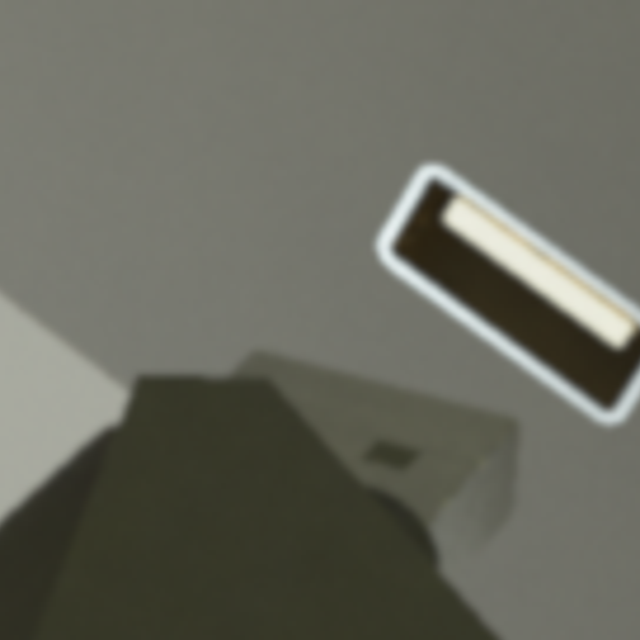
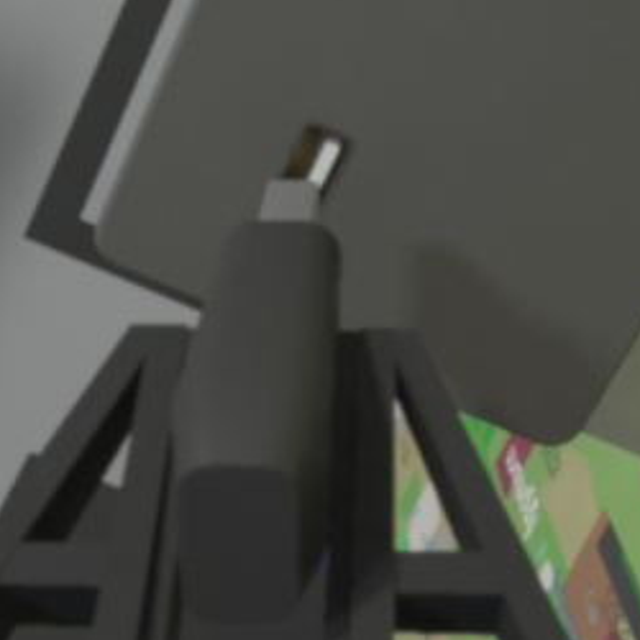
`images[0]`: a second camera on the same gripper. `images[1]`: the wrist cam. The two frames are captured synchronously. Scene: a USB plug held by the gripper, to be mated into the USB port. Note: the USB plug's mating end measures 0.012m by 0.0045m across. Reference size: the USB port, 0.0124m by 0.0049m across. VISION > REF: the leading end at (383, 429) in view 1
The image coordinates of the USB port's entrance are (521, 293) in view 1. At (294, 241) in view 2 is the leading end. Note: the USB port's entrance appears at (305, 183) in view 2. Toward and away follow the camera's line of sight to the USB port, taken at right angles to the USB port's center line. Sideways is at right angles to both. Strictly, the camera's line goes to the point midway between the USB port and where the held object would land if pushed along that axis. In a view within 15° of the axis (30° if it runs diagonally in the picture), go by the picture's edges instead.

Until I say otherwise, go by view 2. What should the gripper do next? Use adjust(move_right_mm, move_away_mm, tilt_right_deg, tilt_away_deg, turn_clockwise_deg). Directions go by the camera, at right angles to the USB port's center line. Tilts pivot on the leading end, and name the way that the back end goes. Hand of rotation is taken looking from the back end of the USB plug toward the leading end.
adjust(0.0, 0.0, 0, -1, 24)

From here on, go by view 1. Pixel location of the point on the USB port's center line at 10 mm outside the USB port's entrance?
(429, 384)

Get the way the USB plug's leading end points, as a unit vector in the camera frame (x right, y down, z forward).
[0.46, -0.29, 0.84]

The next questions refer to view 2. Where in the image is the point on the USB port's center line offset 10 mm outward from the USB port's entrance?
(298, 221)

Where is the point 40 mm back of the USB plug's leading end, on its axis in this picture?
(241, 534)

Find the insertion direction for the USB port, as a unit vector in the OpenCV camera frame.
[0.02, -0.29, 0.96]

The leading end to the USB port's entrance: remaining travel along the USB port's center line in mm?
14.6 mm

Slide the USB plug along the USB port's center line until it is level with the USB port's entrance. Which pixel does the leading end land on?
(305, 183)

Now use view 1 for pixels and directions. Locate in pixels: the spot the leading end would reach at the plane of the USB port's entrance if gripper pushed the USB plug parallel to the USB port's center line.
(521, 293)
